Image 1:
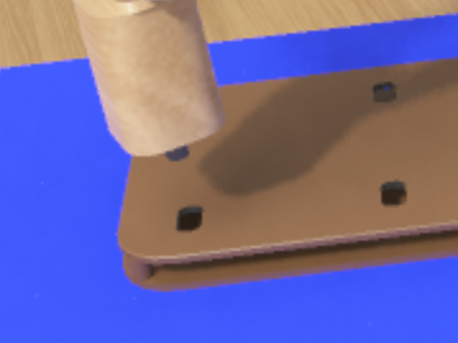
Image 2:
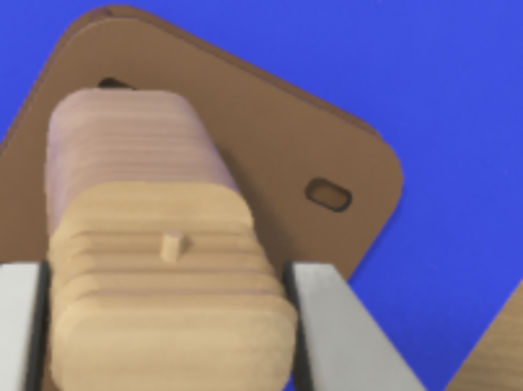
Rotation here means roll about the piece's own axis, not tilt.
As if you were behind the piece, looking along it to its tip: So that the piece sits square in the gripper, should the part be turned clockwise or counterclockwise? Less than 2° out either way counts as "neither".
Counterclockwise
